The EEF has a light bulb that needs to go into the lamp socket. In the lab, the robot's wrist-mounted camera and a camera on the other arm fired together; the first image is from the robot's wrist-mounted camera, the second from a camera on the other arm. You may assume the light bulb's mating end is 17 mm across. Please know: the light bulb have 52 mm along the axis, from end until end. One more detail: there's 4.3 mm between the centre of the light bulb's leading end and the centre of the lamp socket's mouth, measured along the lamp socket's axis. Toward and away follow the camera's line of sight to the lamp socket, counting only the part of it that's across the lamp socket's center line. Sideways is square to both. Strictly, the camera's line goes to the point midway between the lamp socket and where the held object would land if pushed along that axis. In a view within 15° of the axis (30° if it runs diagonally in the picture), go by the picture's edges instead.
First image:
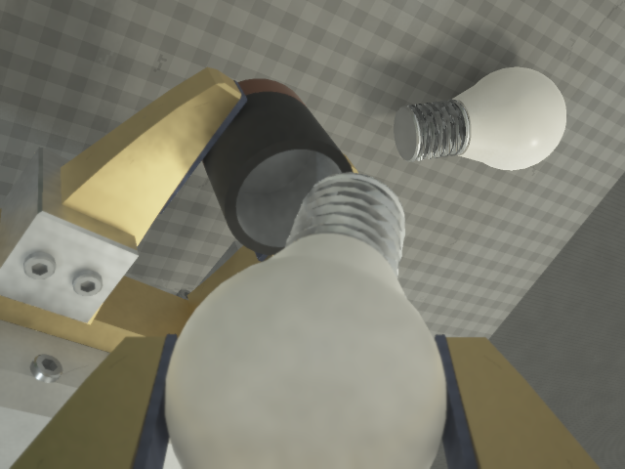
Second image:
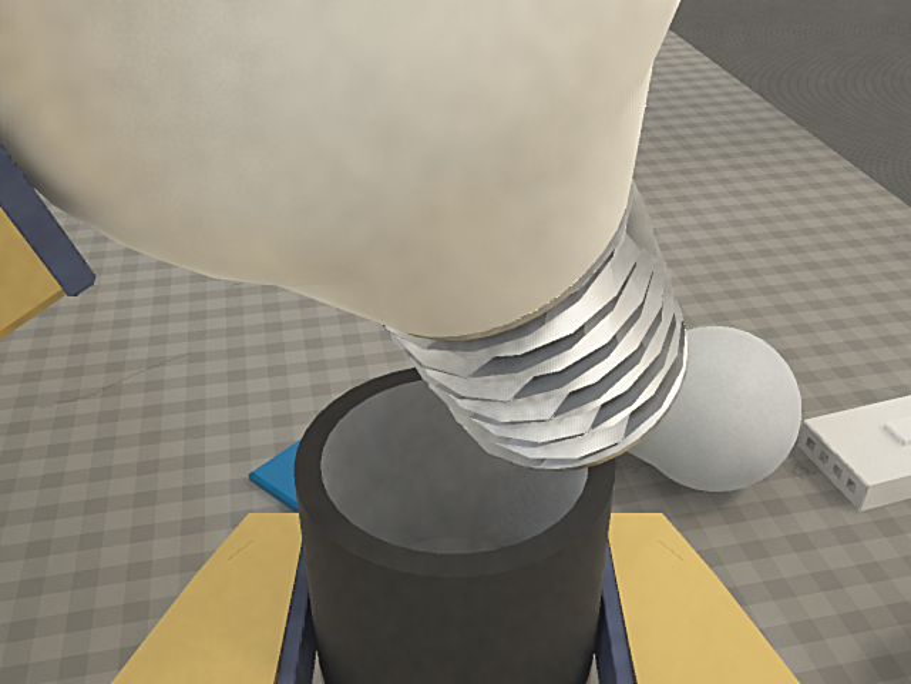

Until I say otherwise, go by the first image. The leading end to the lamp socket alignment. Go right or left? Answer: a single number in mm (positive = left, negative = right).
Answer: 6.9
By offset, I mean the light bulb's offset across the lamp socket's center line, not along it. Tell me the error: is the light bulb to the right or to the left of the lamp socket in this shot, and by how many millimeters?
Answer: To the right, 6.9 millimeters
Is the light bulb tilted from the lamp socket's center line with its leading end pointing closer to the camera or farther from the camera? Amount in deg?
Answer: 15° farther
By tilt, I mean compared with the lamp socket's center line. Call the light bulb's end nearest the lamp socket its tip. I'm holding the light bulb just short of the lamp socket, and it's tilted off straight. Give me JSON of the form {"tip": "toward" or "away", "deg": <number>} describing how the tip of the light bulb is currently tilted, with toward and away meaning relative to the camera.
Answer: {"tip": "away", "deg": 15}
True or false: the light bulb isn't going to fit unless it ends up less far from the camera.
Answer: True
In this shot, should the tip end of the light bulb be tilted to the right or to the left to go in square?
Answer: It should be tilted to the left.
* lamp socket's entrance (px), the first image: (291, 200)
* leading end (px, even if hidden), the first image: (353, 215)
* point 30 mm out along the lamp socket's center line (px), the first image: (365, 328)
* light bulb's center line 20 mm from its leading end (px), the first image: (331, 298)
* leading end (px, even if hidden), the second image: (571, 367)
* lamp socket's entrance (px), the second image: (454, 455)
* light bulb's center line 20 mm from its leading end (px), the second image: (458, 171)
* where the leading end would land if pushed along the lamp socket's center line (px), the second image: (567, 416)
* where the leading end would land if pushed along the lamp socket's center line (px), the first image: (343, 201)
